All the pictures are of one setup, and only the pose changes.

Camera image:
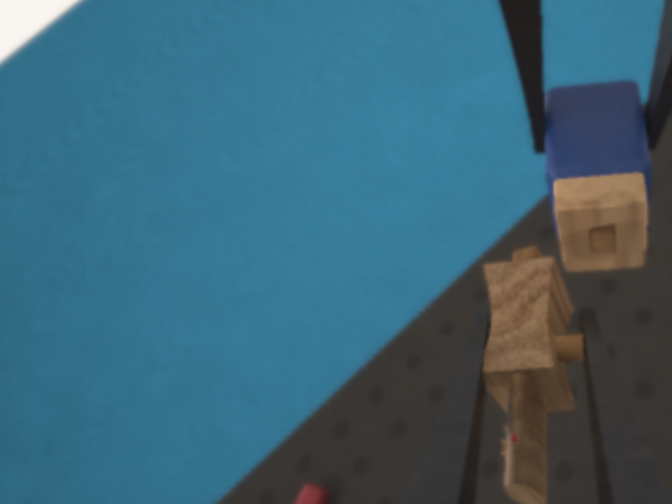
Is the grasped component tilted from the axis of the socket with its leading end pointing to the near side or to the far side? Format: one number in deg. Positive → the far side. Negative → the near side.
1
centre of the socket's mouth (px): [602, 240]

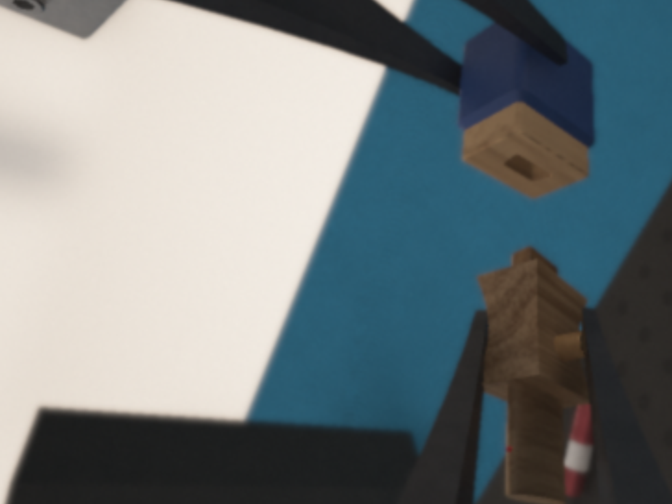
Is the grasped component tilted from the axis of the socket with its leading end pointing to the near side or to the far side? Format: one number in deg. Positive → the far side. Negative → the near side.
5
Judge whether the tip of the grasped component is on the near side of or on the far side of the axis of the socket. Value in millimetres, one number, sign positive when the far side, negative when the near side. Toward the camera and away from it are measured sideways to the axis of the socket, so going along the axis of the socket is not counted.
-3.6
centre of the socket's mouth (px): [526, 169]

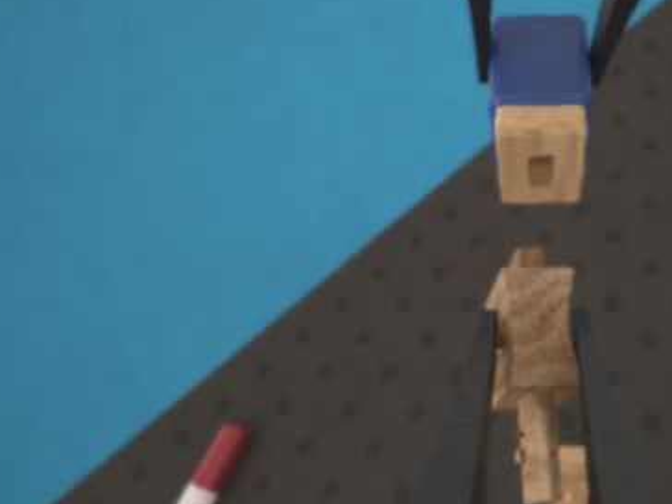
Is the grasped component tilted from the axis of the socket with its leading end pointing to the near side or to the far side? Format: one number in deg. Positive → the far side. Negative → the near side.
-5
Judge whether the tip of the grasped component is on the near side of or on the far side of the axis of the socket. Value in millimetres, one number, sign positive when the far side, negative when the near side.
3.0
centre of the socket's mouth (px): [541, 172]

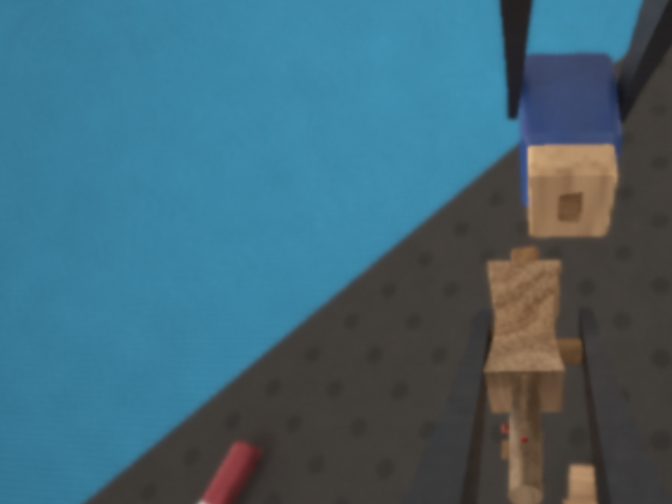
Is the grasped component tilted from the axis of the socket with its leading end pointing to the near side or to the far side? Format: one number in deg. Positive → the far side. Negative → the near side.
3
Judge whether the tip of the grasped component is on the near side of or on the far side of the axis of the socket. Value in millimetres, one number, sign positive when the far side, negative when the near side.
-0.2
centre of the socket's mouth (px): [570, 208]

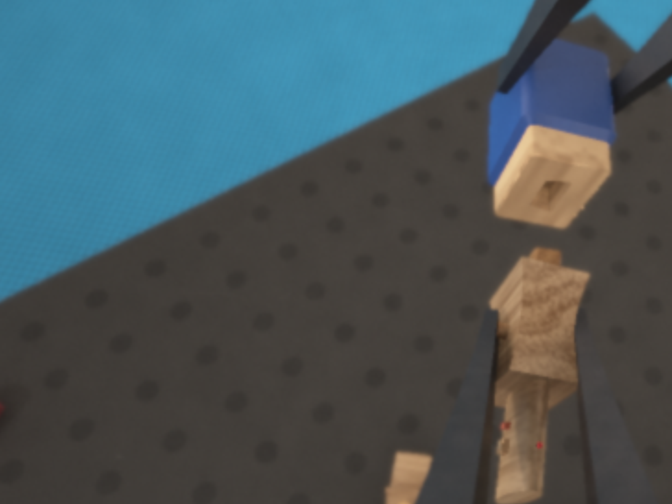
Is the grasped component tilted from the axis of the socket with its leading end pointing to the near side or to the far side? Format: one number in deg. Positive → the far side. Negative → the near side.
2
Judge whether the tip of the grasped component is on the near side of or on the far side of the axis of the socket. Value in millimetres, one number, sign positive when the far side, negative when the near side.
0.9
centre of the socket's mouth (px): [549, 195]

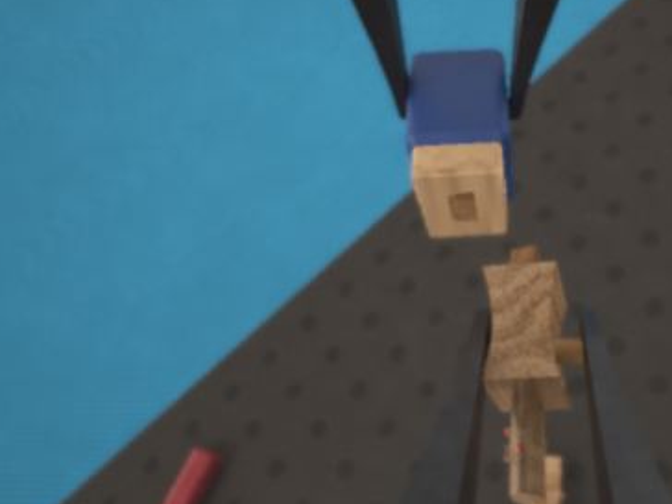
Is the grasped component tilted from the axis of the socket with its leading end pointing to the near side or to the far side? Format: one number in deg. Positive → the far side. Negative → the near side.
0
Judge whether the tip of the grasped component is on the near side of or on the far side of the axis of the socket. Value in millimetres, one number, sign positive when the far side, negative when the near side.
-0.7
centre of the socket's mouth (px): [463, 208]

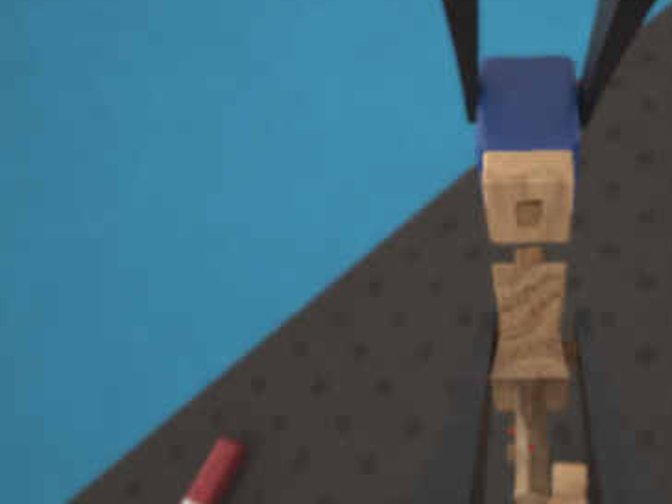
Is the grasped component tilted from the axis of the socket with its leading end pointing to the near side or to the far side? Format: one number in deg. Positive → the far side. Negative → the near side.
0
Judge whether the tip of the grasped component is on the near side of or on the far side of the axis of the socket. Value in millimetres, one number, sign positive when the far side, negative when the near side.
0.0
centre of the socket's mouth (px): [529, 214]
